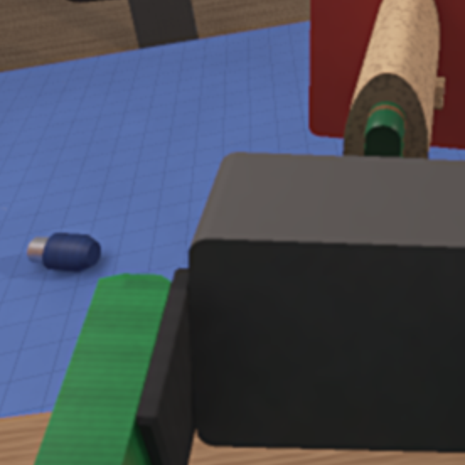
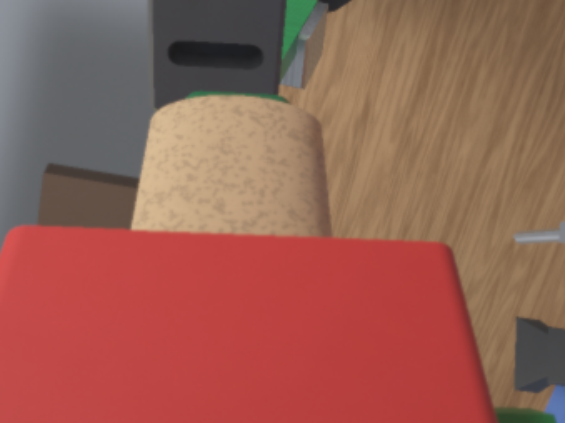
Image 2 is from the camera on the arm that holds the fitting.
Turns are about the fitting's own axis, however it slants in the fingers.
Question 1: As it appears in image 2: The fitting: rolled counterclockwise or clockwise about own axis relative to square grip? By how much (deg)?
0 degrees
